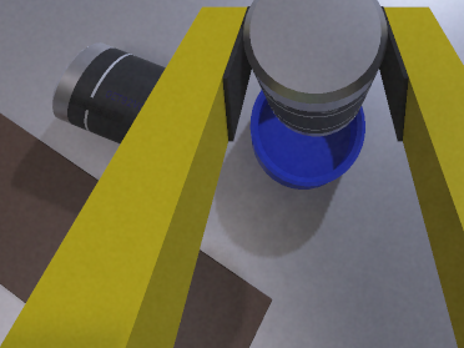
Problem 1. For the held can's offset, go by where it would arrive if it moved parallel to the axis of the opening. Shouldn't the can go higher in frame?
No

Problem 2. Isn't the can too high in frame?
Yes

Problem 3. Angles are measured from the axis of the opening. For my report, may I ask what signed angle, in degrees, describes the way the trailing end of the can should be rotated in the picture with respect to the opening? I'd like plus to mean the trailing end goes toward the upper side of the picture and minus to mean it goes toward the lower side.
+2°

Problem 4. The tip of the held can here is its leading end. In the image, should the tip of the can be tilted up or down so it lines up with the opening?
down

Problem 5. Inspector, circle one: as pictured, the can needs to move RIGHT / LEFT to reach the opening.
Right

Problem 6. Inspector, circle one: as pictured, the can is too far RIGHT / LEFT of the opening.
Left

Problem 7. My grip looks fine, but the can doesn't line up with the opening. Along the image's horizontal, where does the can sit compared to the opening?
To the left of it.

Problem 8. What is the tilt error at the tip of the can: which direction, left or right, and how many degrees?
Right, 7°

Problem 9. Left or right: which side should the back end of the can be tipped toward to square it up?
Right
